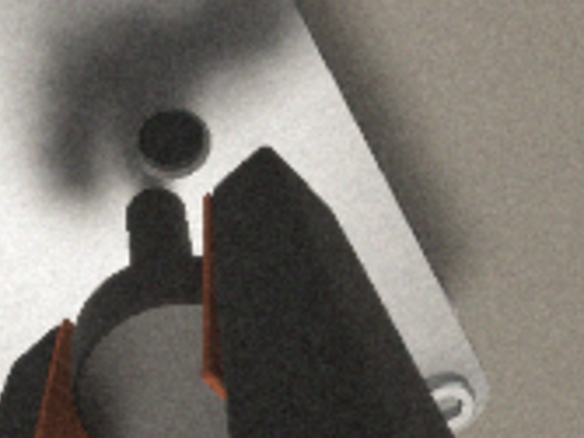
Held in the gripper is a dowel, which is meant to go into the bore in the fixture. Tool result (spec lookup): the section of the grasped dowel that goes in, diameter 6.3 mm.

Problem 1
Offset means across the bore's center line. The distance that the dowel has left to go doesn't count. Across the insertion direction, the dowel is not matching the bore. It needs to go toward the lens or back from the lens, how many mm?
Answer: Toward the lens, 5.3 mm.
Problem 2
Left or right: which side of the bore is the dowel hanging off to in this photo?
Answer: left
